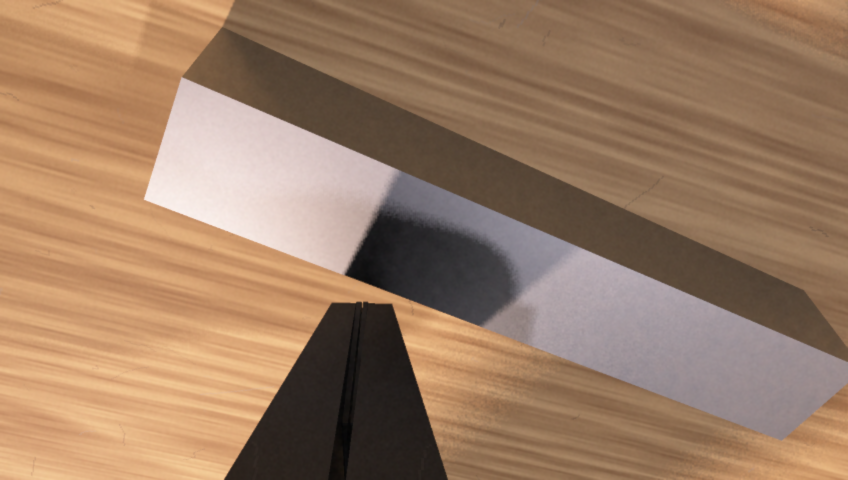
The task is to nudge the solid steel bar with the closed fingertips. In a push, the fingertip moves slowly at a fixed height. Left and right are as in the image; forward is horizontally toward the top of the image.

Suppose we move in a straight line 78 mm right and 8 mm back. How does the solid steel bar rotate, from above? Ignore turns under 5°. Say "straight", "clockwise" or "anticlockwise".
anticlockwise
